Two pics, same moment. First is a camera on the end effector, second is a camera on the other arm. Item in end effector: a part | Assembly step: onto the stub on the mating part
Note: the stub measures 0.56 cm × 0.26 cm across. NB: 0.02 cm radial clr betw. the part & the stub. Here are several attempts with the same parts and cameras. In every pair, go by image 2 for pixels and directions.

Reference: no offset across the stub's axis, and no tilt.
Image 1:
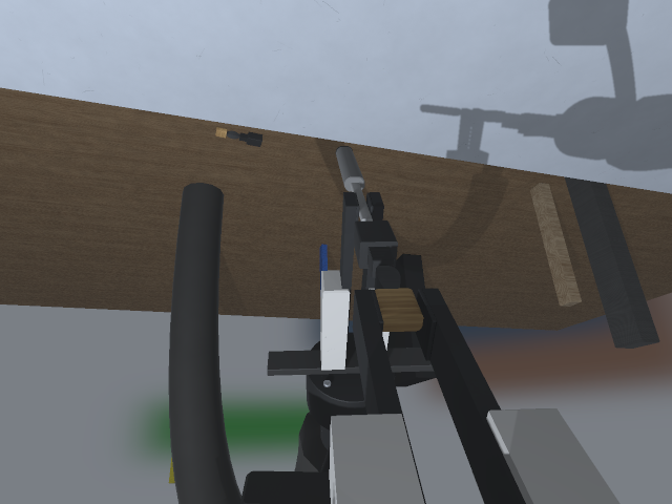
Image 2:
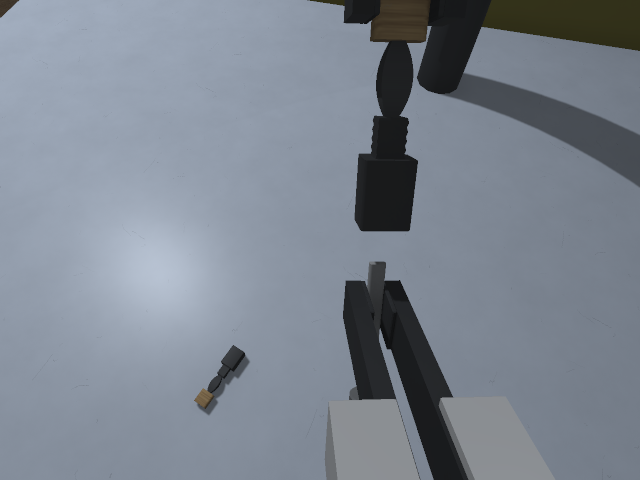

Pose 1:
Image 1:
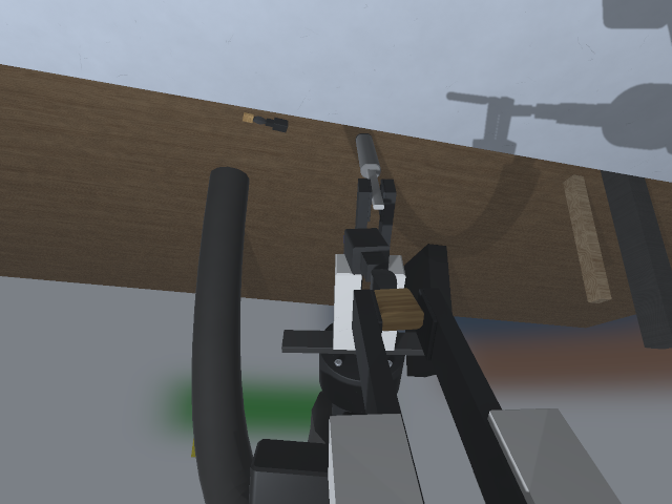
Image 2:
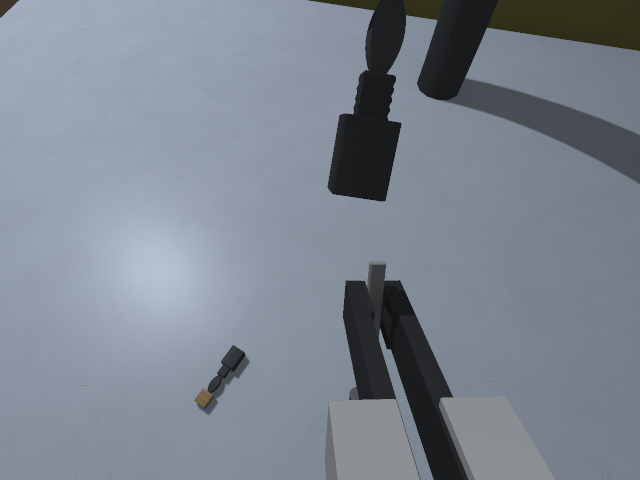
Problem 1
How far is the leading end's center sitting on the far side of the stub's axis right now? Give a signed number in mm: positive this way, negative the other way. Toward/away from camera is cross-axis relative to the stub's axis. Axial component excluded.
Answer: -8.3
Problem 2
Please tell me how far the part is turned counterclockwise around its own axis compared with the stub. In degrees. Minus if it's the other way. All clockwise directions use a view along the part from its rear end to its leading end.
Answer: 0.0
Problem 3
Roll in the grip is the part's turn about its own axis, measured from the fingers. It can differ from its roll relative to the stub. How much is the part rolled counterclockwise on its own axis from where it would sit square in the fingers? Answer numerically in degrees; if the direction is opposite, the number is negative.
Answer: 0.1

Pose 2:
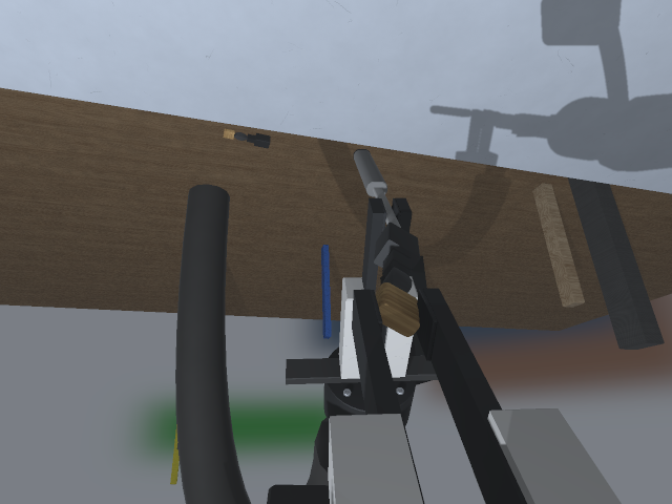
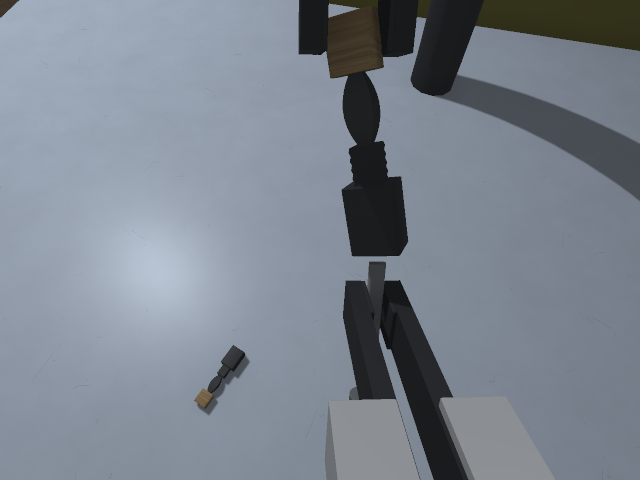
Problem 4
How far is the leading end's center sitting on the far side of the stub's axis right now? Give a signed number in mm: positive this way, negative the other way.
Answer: -3.0
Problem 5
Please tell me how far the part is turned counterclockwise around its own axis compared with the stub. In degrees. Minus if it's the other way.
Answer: -27.7
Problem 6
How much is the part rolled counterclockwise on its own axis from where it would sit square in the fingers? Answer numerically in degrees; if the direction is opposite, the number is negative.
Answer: -28.1

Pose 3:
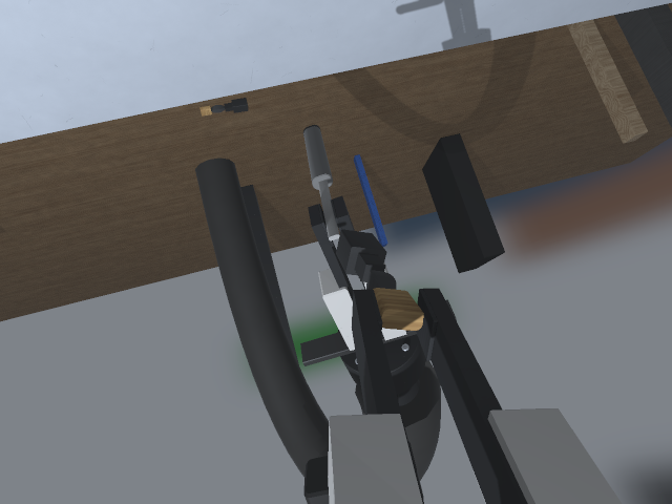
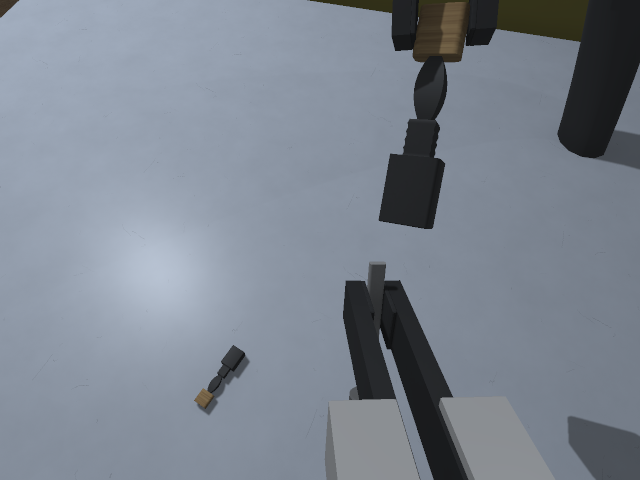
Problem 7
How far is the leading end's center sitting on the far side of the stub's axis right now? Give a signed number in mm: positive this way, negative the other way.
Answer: 4.8
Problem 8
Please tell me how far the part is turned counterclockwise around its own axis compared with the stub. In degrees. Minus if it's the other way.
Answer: -31.2
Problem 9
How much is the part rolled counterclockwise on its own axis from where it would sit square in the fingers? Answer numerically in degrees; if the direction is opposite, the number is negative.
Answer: -10.9

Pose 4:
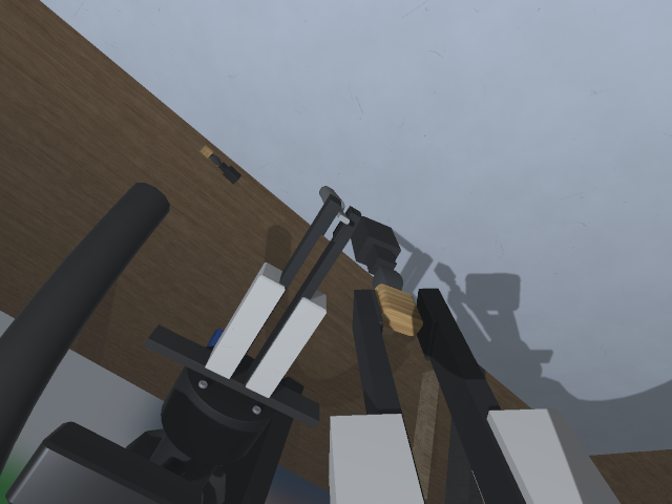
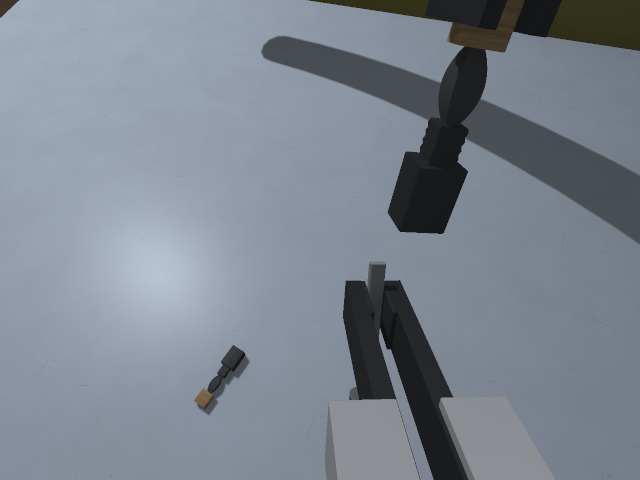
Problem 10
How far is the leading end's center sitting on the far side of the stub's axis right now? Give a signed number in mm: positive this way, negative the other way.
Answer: 5.3
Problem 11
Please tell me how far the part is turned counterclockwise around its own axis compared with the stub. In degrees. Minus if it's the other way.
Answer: 7.1
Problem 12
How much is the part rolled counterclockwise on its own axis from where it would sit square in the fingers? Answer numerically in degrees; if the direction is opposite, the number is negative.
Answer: -24.1
